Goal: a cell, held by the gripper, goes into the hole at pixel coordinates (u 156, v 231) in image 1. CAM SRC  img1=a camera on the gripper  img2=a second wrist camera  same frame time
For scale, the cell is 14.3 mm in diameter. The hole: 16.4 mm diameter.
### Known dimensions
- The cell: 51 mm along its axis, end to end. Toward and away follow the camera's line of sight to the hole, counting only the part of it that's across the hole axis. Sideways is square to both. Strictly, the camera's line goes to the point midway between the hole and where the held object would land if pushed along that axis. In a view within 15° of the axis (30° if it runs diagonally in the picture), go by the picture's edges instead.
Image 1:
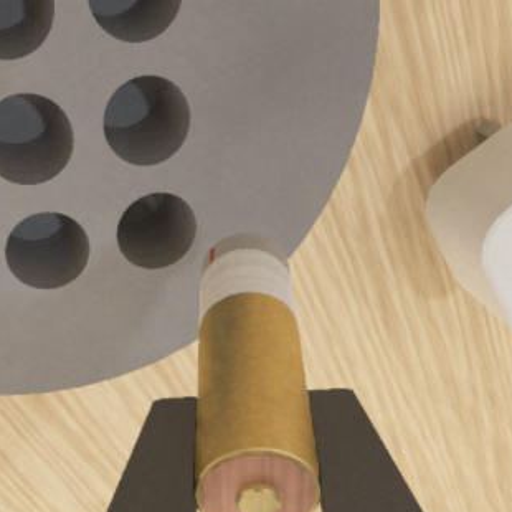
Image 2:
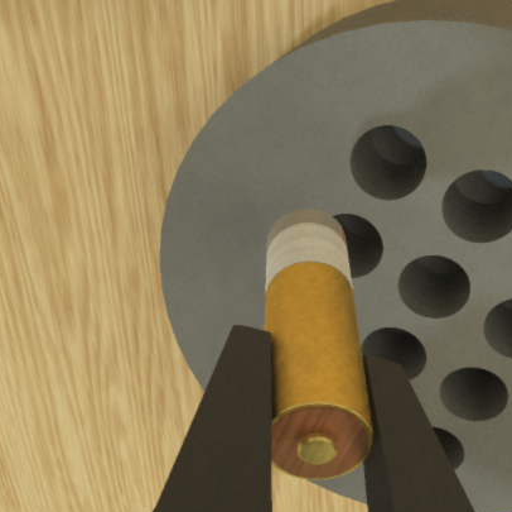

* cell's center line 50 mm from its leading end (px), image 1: (257, 497)
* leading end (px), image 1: (245, 272)
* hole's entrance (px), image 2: (387, 163)
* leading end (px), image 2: (306, 243)
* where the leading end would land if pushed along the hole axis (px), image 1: (186, 193)
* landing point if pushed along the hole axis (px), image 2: (347, 179)
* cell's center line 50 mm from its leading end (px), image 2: (317, 445)
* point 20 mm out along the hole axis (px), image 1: (185, 278)
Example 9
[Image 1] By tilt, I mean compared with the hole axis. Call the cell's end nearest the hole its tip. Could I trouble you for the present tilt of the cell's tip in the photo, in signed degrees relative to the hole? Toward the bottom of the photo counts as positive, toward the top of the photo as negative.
-2.1°
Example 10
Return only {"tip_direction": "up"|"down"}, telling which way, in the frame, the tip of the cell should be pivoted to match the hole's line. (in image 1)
{"tip_direction": "down"}
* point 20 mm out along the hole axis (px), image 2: (369, 197)
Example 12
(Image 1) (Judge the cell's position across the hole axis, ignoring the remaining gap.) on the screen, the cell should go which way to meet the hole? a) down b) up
a
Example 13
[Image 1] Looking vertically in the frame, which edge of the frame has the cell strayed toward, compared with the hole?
The top edge
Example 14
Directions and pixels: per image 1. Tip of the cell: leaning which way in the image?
Right
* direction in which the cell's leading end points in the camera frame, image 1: [0.03, -0.62, 0.78]
